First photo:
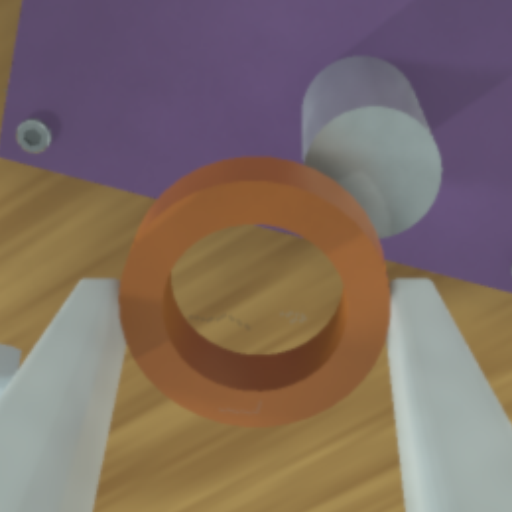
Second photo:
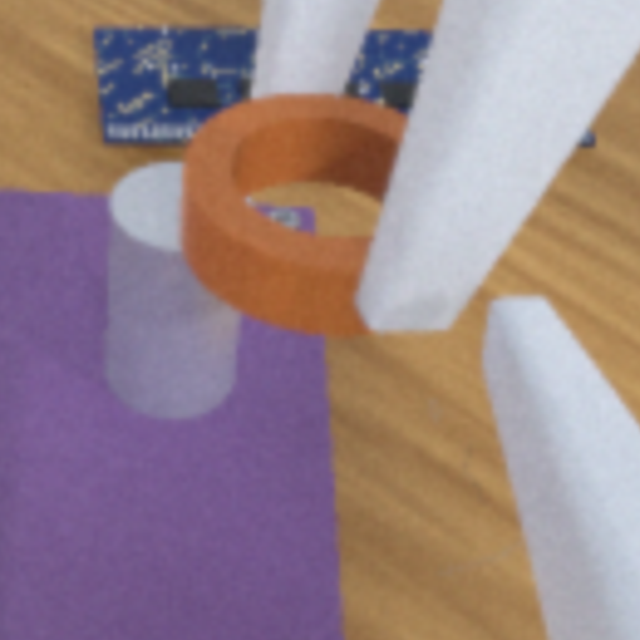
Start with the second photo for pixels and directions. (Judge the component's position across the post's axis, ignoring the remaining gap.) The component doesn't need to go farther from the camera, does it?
Yes, it does.
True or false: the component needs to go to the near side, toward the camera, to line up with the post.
False
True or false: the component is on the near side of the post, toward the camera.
True
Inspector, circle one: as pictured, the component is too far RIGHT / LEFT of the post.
Right
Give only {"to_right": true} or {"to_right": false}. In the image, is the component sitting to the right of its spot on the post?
{"to_right": true}
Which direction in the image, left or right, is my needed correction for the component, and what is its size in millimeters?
Left, 17.9 mm
